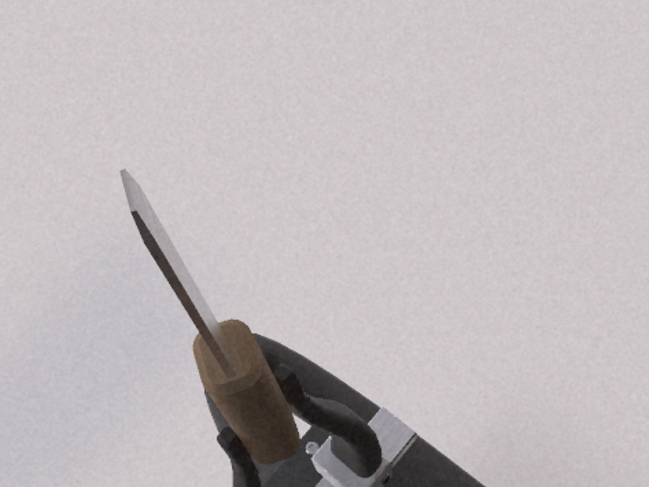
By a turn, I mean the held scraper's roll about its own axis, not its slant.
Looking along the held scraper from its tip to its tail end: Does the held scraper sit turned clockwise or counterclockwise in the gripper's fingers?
clockwise
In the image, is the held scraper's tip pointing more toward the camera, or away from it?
toward
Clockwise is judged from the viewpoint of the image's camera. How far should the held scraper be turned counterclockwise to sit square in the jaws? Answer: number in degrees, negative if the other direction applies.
30
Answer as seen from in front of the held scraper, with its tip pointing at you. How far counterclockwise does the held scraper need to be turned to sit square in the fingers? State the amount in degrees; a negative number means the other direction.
30
